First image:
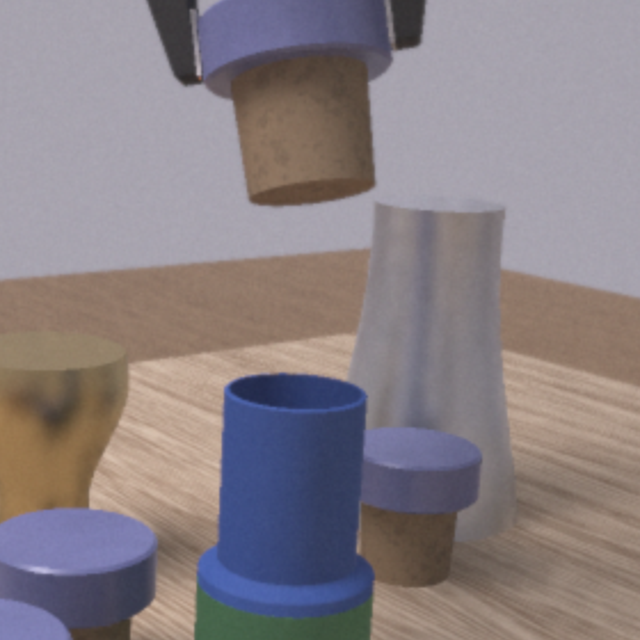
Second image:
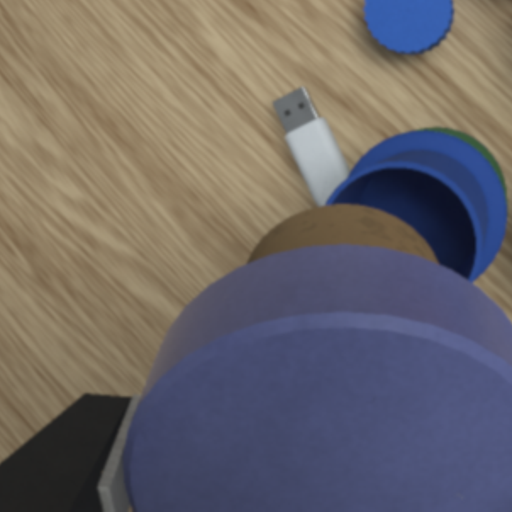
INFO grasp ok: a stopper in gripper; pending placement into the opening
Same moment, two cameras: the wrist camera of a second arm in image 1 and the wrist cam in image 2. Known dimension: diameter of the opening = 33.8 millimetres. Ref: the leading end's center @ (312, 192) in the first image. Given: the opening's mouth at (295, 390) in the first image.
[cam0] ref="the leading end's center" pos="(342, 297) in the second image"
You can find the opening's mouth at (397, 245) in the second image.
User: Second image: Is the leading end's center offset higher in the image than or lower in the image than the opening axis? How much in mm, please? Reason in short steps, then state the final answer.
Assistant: Leading end at (342, 297), opening at (397, 245)
Gap along the axis ≈ 50.2 mm
Pushed straight in, it lands at (390, 243)
Its miss has a component of 2.3 px toward the top of the picture
Scale that way ≈ 4.59 px/mm
Offset = 2.3 / 4.59 = 0.5 mm
Final answer: 0.5 mm higher
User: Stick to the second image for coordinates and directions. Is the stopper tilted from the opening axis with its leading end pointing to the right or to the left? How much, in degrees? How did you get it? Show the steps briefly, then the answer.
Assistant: Leading end at (342, 297)
30 mm back along its center line: (342, 417)
If it were straight, that would be at (289, 355)
The difference has a component of 49.5 px to the right
At about 8.3 px/mm, that's 49.5 / 8.3 = 6.0 mm
Its back end leans asin(6.0 / 30) = 12° that way, so its leading end points to the left
Final answer: 12° left
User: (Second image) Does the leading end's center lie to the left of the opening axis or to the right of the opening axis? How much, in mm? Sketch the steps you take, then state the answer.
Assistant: Leading end at (342, 297), opening at (397, 245)
Gap along the axis ≈ 50.2 mm
Pushed straight in, it lands at (390, 243)
Its miss has a component of 6.4 px to the left
Scale that way ≈ 4.64 px/mm
Offset = 6.4 / 4.64 = 1.4 mm
Final answer: 1.4 mm left
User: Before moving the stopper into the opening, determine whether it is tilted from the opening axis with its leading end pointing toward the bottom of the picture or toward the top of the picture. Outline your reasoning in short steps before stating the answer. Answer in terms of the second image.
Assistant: Leading end at (342, 297)
30 mm back along its center line: (342, 417)
If it were straight, that would be at (289, 355)
The difference has a component of 62.7 px toward the bottom of the picture
At about 7.8 px/mm, that's 62.7 / 7.8 = 8.0 mm
Its back end leans asin(8.0 / 30) = 15° that way, so its leading end points toward the top of the picture
Final answer: Up
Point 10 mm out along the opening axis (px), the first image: (297, 352)
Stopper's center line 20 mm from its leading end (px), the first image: (302, 112)
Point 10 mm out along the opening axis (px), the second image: (390, 254)
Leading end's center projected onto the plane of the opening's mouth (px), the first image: (300, 391)
